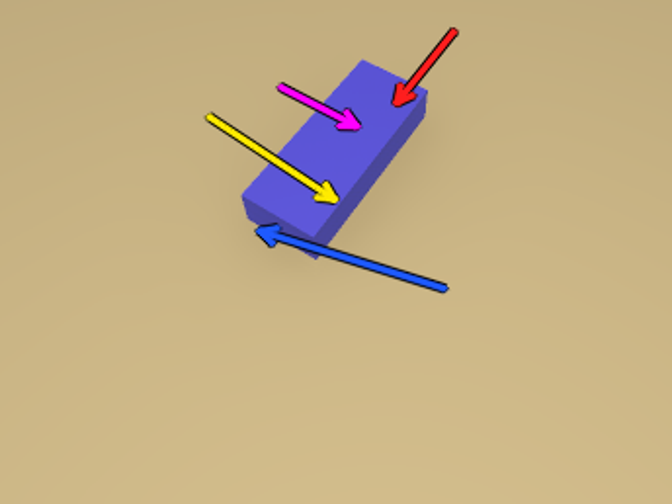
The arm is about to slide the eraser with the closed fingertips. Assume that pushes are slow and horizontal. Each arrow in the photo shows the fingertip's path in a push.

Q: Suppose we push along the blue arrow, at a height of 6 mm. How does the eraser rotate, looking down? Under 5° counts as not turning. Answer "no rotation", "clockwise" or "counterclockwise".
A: clockwise
